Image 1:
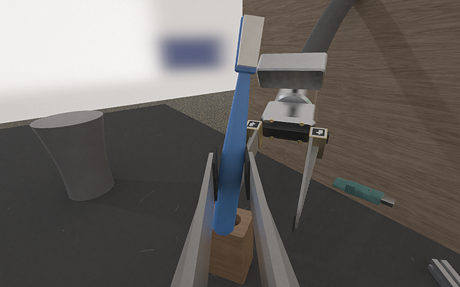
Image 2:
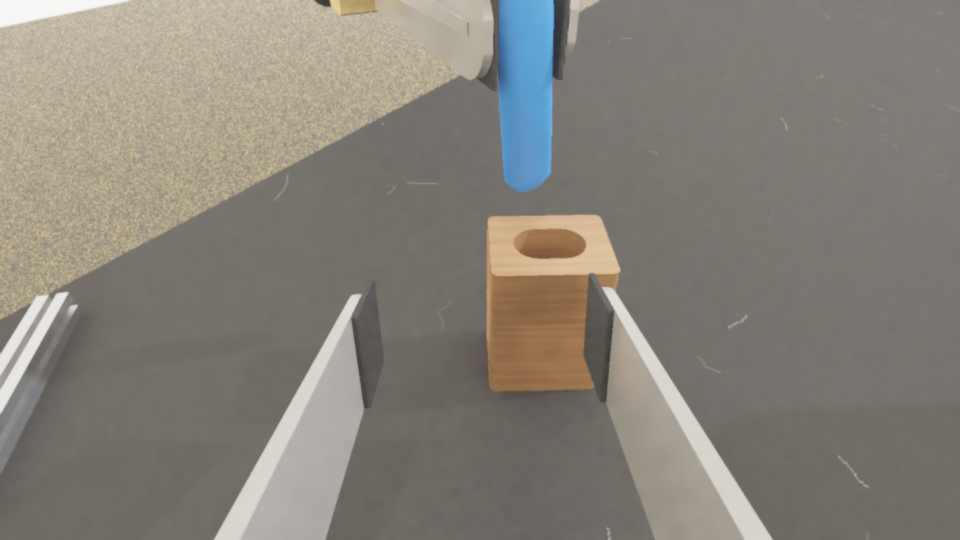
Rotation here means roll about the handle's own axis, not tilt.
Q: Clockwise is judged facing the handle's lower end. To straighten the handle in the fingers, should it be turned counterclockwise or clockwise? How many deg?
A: Counterclockwise, 0.7°
